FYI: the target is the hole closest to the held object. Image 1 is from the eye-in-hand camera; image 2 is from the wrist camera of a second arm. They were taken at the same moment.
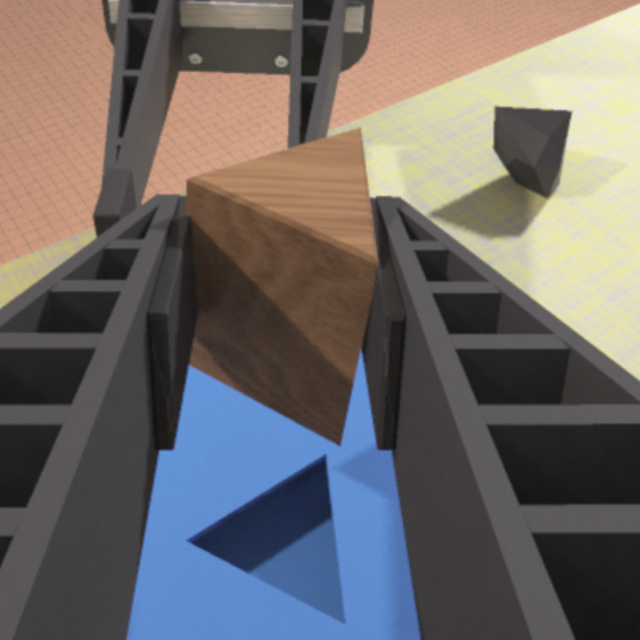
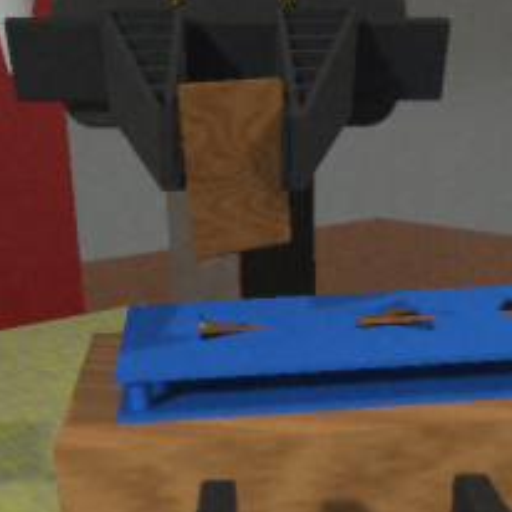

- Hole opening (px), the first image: (285, 534)
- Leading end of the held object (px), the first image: (286, 370)
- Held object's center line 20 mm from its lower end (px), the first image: (296, 283)
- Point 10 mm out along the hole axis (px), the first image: (288, 504)
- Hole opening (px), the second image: (229, 324)
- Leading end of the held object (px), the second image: (228, 247)
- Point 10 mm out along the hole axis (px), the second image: (227, 288)
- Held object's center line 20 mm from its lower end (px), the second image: (221, 164)
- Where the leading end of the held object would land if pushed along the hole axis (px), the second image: (232, 340)
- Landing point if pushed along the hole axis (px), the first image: (281, 451)
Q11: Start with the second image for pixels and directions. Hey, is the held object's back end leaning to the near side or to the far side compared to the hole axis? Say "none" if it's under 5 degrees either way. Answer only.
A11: none
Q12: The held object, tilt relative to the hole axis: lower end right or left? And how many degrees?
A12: 2 degrees right
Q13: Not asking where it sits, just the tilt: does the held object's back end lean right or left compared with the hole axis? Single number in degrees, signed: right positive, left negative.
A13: -2
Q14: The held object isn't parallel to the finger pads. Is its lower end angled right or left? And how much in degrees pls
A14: 3 degrees right
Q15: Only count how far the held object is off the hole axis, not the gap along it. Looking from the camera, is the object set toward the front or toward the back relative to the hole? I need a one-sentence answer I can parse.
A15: It is set toward the front.
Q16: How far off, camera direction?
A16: 14.8 mm too close to the camera.
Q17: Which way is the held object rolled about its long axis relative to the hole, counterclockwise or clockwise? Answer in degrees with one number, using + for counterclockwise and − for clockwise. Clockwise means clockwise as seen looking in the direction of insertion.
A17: -4
